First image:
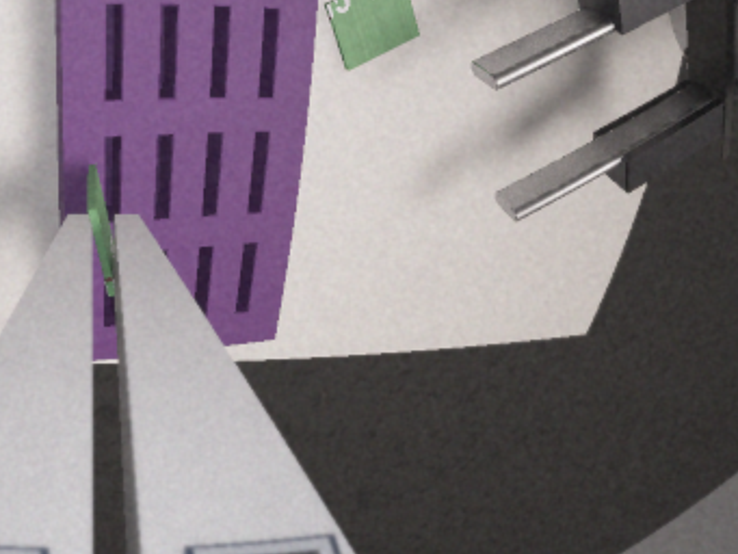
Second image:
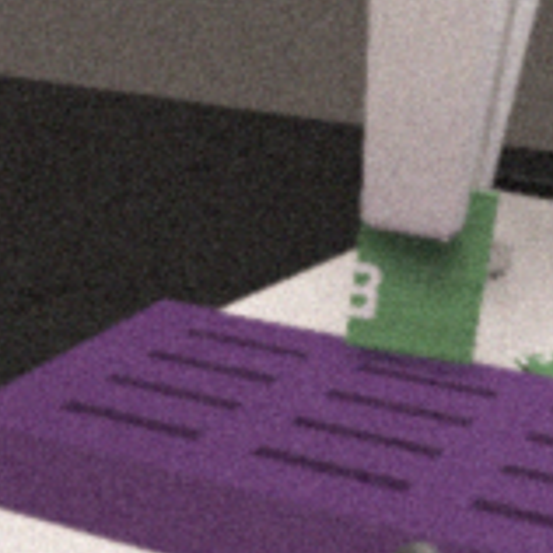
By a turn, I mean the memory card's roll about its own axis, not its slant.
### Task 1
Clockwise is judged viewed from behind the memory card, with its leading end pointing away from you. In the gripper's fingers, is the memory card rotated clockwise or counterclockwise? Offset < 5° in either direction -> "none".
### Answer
counterclockwise
